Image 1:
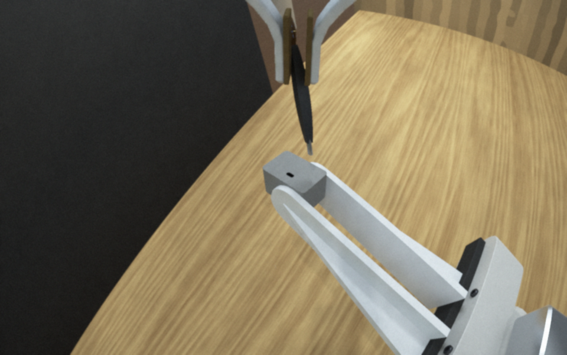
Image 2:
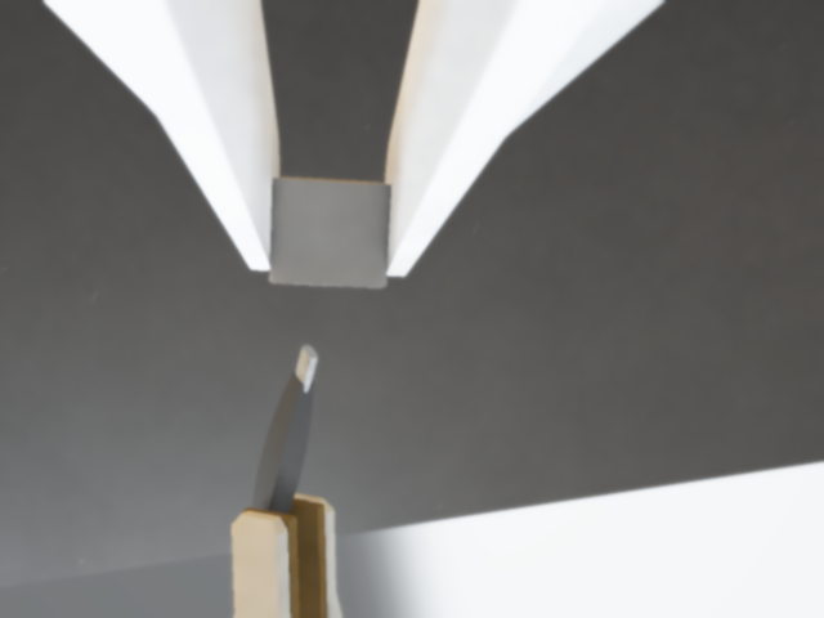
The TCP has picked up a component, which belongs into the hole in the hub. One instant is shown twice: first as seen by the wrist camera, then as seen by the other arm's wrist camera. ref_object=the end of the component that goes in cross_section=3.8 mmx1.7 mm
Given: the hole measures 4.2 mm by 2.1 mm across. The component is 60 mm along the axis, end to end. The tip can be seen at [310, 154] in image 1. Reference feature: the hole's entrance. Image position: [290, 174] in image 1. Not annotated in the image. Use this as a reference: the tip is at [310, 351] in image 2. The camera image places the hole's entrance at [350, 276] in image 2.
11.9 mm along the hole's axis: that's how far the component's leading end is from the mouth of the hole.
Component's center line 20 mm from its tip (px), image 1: [303, 109]
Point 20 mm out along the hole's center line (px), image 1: [288, 139]
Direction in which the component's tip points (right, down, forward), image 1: [0.17, 0.92, 0.37]
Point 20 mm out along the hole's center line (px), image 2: [345, 388]
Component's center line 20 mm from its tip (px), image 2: [286, 444]
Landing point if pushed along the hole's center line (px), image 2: [312, 280]
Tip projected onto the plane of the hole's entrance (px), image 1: [310, 174]

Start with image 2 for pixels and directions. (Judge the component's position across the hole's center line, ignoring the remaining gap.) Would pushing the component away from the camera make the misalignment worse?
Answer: No

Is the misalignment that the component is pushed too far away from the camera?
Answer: No

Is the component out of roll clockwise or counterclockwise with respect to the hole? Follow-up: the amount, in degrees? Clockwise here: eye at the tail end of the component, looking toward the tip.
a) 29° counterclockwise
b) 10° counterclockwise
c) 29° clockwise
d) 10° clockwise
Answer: c

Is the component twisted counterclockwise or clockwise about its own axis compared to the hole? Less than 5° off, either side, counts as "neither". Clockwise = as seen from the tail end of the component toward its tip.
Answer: Clockwise

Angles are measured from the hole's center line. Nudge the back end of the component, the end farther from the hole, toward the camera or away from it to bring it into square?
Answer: Toward the camera

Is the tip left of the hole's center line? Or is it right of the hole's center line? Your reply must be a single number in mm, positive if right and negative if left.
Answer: -6.3

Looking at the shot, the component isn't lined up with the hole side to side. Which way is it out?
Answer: Left

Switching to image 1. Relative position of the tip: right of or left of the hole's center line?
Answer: Right

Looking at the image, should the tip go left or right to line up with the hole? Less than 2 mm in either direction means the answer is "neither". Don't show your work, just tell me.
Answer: Left
